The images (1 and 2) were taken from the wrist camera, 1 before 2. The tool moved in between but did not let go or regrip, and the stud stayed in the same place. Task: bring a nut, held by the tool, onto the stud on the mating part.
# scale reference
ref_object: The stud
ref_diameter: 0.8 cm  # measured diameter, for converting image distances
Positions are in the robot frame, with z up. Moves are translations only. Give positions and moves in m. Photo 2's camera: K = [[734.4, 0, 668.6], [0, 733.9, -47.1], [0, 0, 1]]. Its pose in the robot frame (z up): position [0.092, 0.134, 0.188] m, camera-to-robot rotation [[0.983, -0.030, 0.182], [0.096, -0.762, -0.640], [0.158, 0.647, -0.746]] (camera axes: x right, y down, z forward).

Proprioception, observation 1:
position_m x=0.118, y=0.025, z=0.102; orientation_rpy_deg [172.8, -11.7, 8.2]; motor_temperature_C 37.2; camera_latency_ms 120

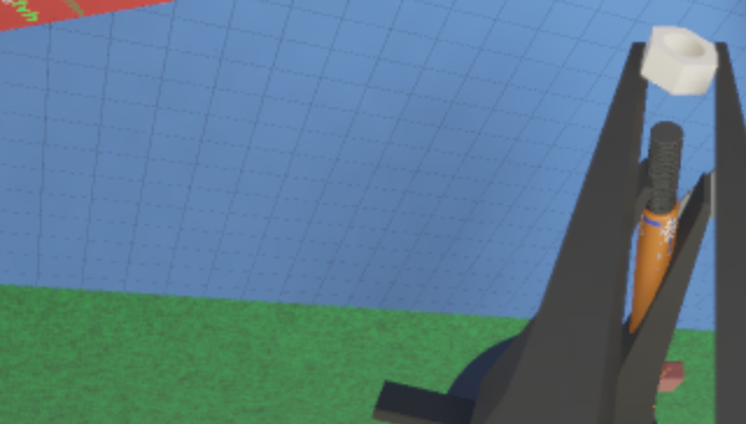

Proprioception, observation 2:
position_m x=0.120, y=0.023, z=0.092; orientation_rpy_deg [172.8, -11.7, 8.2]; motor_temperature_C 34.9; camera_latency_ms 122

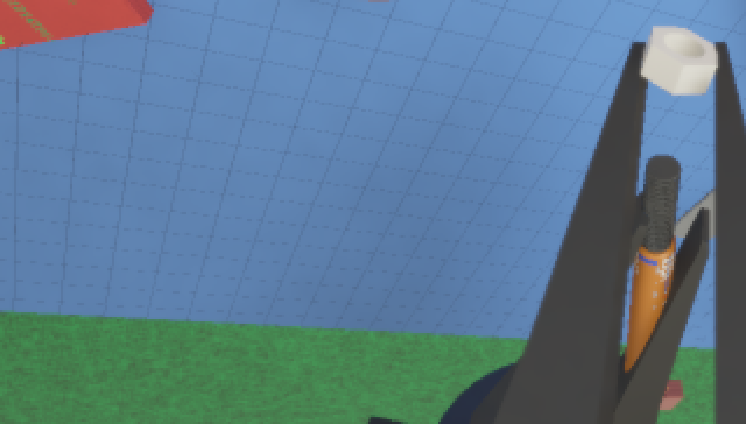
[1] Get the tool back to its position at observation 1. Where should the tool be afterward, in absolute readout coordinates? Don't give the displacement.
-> x=0.118, y=0.025, z=0.102
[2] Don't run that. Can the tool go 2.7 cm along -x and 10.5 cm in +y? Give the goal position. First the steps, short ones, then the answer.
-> Now at x=0.120, y=0.023, z=0.092
Move by x=-0.027, y=0.105, z=0.000
x: 0.120 - 0.027 = 0.093
y: 0.023 + 0.105 = 0.128
z: 0.092 + 0.000 = 0.092
Answer: x=0.093, y=0.128, z=0.092
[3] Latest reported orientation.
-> [172.8, -11.7, 8.2]
